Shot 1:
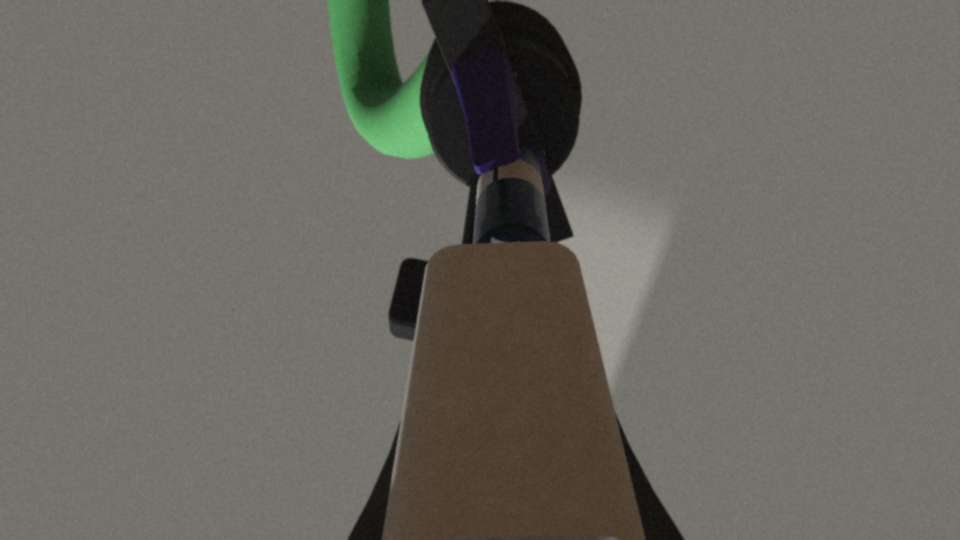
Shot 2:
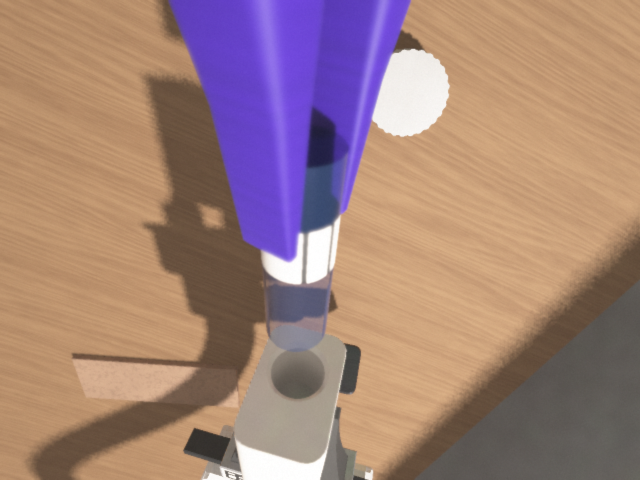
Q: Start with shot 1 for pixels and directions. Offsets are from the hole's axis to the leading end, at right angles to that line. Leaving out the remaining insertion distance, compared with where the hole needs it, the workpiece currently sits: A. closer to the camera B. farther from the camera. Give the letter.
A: A
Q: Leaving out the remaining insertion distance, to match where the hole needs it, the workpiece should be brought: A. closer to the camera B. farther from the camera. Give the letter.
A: B
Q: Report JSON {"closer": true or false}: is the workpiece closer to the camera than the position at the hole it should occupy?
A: {"closer": true}
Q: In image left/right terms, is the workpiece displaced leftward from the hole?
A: No
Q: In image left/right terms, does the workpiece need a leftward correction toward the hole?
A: Yes
